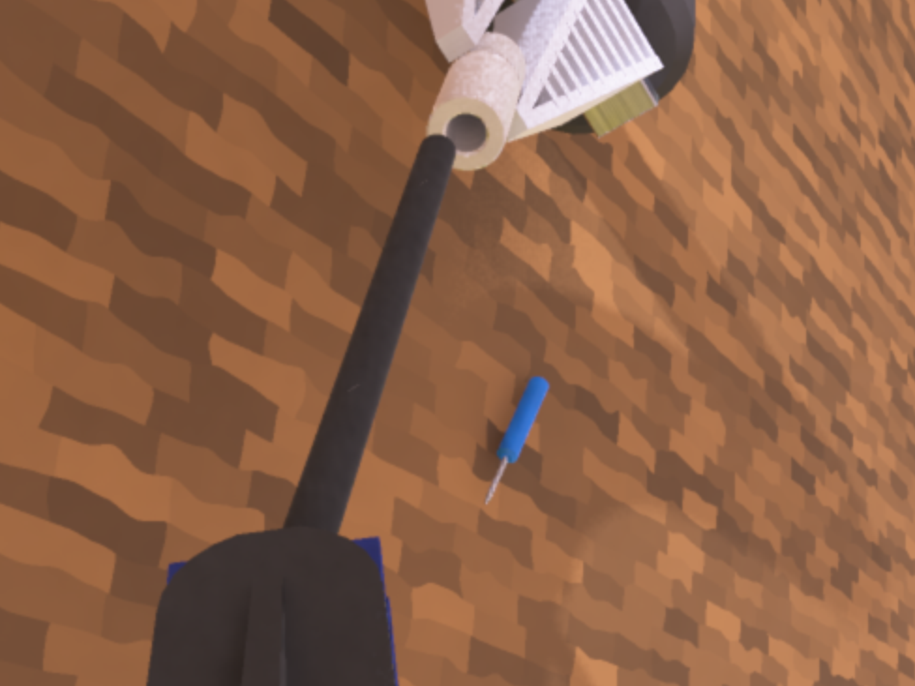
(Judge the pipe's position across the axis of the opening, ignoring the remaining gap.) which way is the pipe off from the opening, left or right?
left

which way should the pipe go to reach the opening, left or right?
right

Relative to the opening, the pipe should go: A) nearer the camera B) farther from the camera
B

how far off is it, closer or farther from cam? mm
closer, 5.7 mm
